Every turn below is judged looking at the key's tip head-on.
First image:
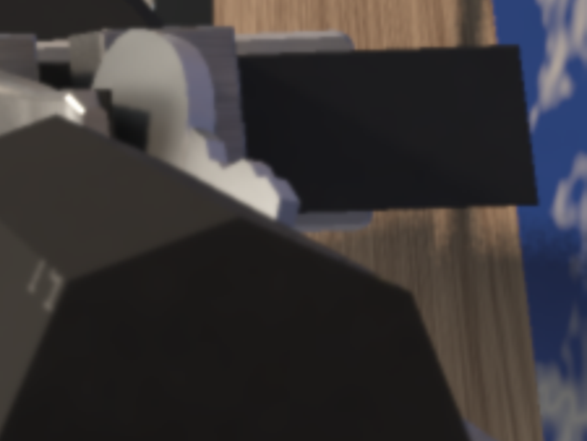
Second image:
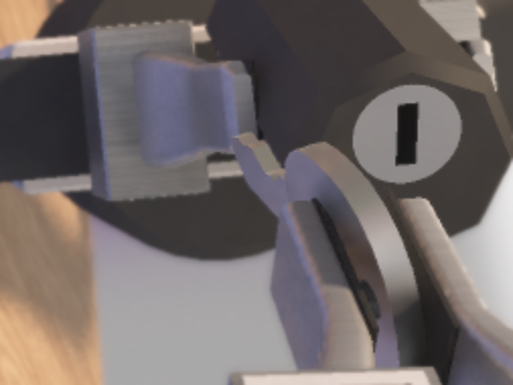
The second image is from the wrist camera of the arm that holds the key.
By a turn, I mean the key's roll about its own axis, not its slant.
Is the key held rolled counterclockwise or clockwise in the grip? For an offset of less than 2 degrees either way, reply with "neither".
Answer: Clockwise
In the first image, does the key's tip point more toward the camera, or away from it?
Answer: Toward
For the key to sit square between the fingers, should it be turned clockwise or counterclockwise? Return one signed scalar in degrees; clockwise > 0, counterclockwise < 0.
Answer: -14
